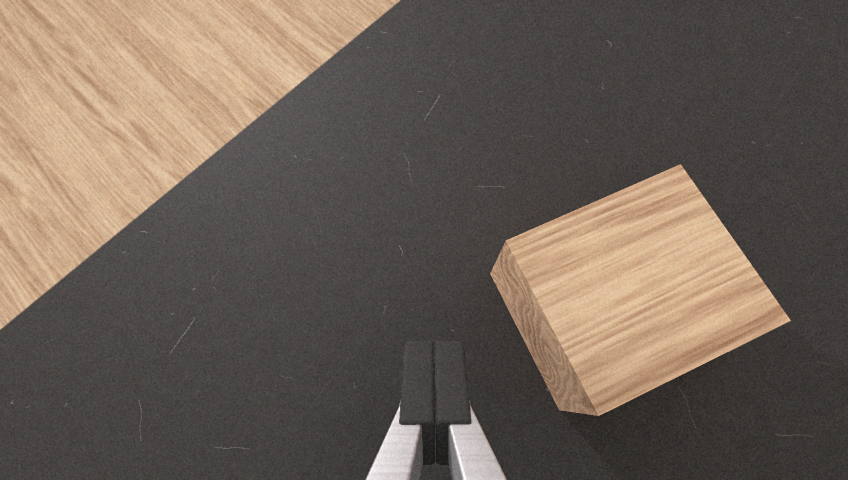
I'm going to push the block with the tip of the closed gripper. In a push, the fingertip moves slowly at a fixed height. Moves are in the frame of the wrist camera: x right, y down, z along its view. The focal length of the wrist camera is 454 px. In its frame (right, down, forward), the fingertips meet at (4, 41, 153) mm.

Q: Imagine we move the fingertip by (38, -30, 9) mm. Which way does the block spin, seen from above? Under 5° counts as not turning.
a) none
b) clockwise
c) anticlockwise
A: b
